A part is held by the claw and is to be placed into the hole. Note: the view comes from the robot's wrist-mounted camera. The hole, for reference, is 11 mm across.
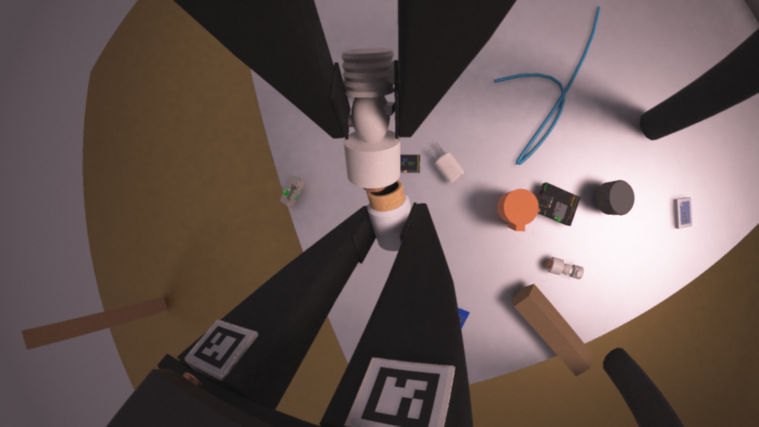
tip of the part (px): (374, 185)
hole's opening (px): (384, 187)
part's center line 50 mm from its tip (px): (367, 56)
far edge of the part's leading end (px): (372, 179)
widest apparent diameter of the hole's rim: 28 px
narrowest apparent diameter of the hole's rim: 13 px
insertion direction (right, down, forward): [0.23, 0.80, 0.55]
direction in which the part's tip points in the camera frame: [0.04, 0.78, 0.63]
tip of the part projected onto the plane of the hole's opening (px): (374, 187)
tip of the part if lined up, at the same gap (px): (383, 184)
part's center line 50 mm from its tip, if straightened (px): (338, 60)

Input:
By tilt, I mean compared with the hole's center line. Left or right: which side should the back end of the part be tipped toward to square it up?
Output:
Left

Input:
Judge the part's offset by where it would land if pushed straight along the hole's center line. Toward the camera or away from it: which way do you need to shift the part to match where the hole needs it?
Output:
Toward

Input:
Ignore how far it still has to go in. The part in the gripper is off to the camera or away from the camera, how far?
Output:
Away from the camera, 1.7 mm.

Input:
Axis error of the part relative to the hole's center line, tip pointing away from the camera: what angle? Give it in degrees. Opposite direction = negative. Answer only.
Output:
+6.2

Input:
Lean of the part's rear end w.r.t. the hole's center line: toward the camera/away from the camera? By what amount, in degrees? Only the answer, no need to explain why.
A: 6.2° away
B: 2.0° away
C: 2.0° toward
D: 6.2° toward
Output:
D
